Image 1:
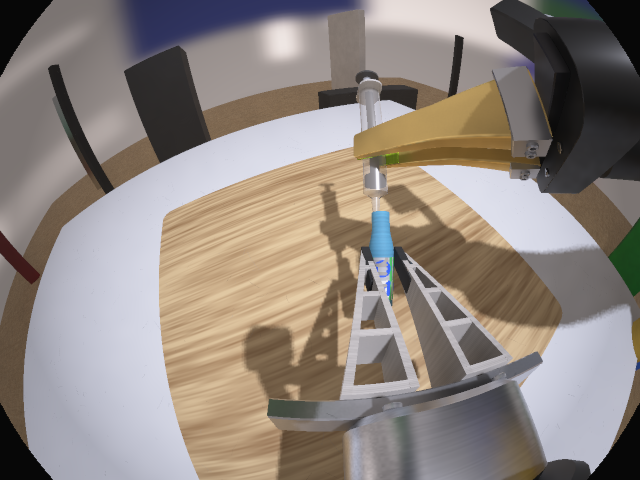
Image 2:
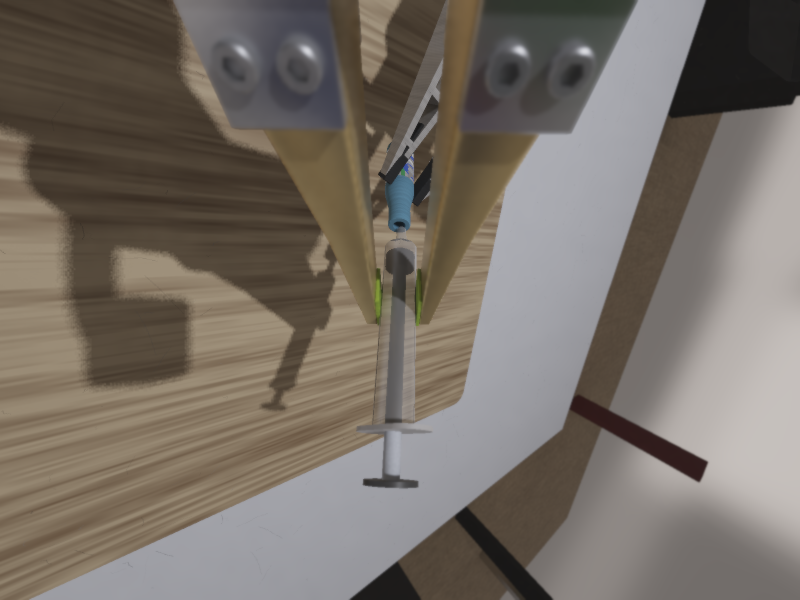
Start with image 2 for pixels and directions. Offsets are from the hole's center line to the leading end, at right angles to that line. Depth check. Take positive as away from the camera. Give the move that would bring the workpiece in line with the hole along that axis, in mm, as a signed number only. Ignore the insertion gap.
-2.3

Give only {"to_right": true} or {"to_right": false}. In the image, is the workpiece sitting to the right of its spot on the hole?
{"to_right": true}

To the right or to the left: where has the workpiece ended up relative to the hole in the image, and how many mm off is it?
To the right, 1.1 mm

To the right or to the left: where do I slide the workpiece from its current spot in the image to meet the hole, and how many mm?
To the left, 1.1 mm

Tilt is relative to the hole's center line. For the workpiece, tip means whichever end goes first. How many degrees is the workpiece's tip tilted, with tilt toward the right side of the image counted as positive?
2°

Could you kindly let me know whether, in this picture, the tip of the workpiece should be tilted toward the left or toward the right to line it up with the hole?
The tip should be tilted toward the left.
